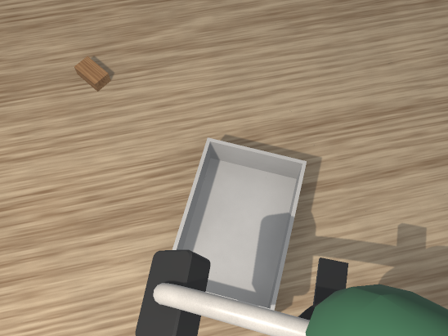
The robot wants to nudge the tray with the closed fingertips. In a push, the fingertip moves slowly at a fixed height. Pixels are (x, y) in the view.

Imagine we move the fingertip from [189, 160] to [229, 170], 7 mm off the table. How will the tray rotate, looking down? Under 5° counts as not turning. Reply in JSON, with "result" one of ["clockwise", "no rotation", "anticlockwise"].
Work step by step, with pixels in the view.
In the view, it goes mostly right.
The center of mass is at [237, 227].
The push's line passes above the center of mass.
Pushing right, above the center of mass, turns it clockwise.
Answer: {"result": "clockwise"}
